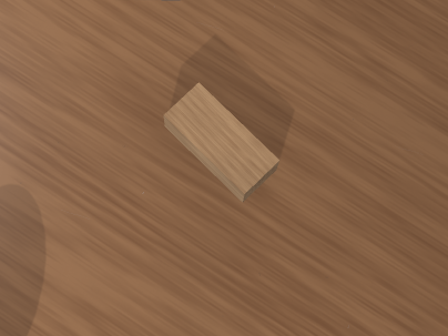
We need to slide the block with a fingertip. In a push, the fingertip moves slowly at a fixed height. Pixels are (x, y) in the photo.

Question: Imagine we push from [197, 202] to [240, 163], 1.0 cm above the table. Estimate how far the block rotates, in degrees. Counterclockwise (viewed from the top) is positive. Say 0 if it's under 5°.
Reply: 37
